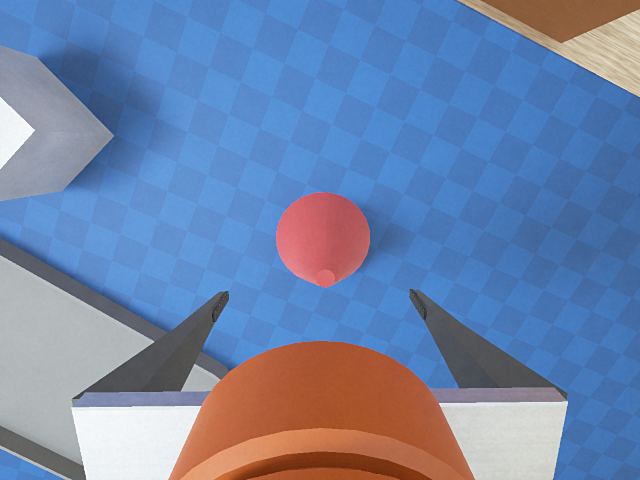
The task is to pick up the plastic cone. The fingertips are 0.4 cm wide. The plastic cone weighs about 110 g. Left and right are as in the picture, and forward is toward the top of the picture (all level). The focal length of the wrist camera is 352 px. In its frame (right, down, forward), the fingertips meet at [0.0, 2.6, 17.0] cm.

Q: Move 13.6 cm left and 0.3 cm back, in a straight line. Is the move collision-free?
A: Yes.

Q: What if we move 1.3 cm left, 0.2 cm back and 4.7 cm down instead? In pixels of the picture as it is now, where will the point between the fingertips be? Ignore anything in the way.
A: [297, 267]

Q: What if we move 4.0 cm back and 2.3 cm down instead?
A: [319, 343]

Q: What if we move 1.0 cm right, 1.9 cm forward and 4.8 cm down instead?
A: [336, 232]

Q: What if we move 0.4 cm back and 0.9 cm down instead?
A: [319, 294]

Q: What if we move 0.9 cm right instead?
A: [338, 294]

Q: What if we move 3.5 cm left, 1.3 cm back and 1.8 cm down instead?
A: [254, 303]

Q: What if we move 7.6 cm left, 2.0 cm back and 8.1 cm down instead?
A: [212, 275]
